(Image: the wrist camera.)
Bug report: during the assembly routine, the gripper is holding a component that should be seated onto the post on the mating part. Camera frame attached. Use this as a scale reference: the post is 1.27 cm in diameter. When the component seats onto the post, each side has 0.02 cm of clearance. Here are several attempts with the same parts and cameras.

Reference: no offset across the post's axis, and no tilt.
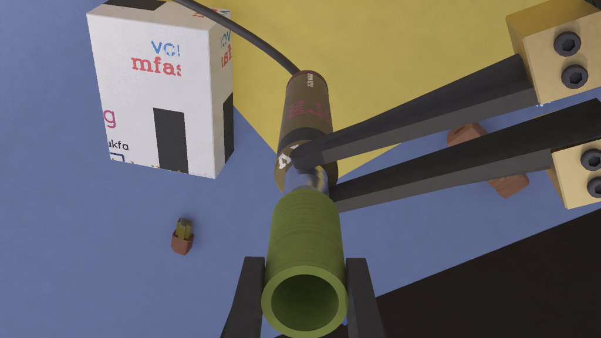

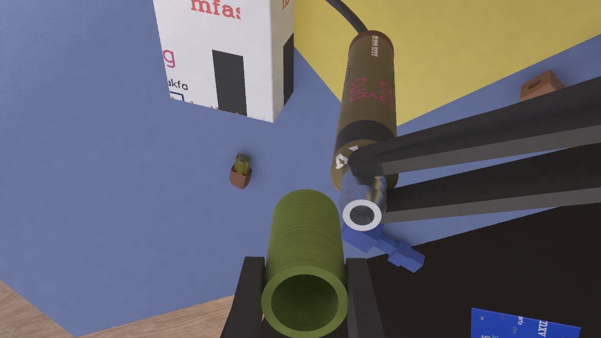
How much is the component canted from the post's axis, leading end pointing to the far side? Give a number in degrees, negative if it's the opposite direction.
10
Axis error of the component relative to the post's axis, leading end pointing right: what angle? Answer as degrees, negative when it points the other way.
-6
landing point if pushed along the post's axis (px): [307, 208]
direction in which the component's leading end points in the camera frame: [0.01, -0.37, 0.93]

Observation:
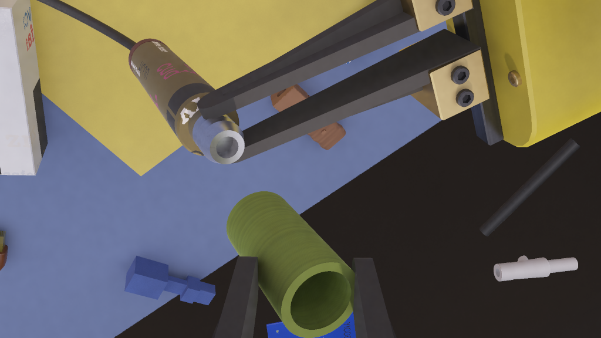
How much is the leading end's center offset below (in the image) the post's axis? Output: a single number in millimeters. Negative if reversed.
12
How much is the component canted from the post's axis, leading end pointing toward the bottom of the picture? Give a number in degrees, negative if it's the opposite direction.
1
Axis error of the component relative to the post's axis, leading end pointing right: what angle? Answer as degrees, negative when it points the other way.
0
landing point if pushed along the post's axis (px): [231, 185]
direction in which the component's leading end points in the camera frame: [-0.40, -0.35, 0.85]

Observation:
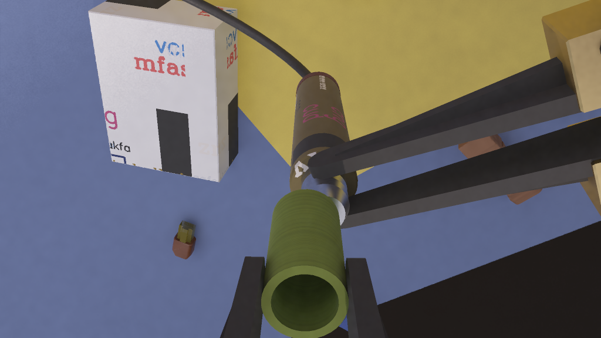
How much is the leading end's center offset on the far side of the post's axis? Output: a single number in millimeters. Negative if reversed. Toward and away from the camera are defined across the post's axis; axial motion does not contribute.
1
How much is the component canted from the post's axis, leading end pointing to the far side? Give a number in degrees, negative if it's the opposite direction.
0
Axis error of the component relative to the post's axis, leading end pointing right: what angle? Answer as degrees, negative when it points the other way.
0
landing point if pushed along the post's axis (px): [305, 219]
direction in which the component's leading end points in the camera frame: [0.01, -0.37, 0.93]

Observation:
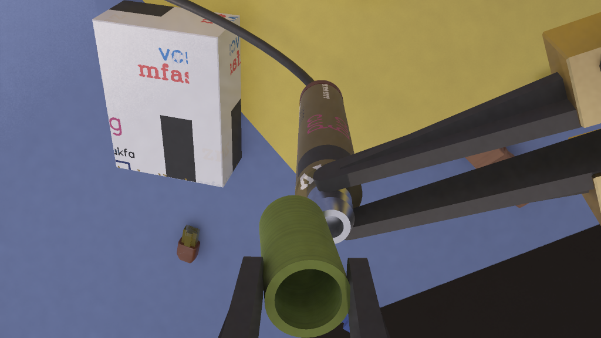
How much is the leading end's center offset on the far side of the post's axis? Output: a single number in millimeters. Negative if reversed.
-1
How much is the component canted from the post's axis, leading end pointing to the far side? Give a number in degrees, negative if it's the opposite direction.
4
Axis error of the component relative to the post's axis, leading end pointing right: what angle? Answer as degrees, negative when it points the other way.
-7
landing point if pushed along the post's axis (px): [292, 223]
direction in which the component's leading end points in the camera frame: [-0.10, -0.30, 0.95]

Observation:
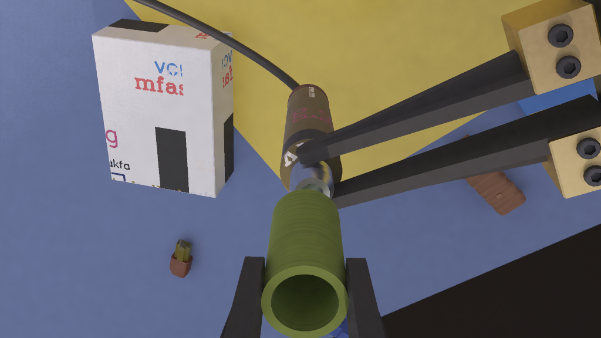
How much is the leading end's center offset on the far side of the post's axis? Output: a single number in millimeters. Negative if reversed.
1
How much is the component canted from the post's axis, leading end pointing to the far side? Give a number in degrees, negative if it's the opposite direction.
-4
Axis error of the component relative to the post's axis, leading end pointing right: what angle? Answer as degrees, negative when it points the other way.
1
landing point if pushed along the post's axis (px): [305, 197]
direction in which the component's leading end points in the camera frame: [0.01, -0.37, 0.93]

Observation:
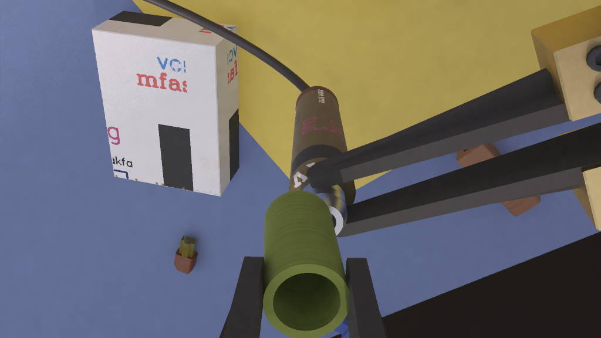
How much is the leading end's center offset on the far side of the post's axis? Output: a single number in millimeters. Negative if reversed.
-2
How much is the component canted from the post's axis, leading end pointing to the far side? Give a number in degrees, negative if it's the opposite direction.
0
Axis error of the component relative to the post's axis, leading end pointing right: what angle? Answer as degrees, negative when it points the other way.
-4
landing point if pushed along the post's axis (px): [298, 216]
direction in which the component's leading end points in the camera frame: [-0.05, -0.35, 0.94]

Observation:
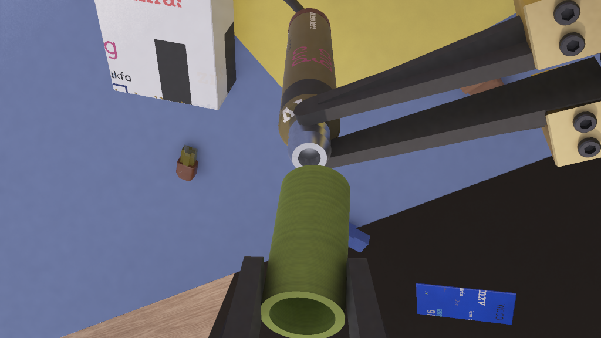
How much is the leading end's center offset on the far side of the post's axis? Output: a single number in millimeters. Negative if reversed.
-4
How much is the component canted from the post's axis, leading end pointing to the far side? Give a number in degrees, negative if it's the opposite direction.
-12
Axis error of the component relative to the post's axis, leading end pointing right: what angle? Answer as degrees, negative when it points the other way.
5
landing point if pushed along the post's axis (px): [314, 145]
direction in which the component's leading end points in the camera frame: [0.09, -0.67, 0.73]
